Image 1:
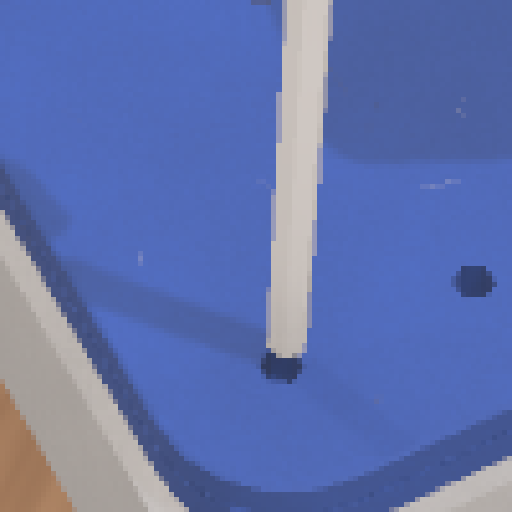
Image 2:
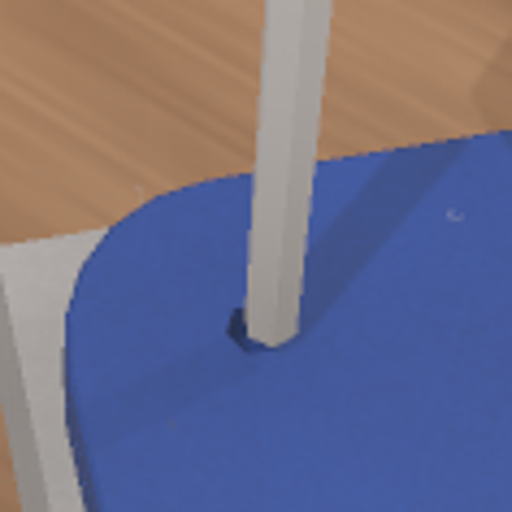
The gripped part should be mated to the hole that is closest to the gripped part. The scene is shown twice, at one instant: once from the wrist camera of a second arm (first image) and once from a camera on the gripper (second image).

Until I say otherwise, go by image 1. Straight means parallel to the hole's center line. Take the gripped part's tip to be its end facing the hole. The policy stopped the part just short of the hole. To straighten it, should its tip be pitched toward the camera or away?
Its tip should be pitched toward the camera.
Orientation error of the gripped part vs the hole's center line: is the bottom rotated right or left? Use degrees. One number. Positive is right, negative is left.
-1.4
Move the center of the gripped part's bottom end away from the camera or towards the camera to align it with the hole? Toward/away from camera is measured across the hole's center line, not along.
towards
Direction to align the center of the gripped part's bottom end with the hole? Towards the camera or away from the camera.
towards
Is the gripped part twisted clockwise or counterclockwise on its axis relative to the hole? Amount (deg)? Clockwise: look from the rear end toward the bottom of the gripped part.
18.6° counterclockwise
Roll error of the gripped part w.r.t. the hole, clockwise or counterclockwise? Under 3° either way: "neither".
counterclockwise
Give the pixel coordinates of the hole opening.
x=281, y=366
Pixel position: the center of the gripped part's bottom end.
x=287, y=343
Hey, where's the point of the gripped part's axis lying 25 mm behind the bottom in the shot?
x=296, y=192
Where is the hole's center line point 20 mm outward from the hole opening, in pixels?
x=283, y=239
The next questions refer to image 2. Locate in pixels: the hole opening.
x=254, y=328
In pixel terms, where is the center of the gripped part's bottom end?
x=270, y=324
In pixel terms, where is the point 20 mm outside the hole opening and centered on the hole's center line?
x=282, y=179
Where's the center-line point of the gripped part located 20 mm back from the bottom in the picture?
x=283, y=173
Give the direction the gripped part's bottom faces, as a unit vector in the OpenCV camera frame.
[0.05, 0.65, 0.76]
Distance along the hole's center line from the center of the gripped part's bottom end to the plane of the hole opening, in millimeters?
2 mm
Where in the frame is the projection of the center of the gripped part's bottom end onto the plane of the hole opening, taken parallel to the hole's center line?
x=267, y=339
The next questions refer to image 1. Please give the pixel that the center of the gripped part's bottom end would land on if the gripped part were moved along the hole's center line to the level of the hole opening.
x=287, y=356
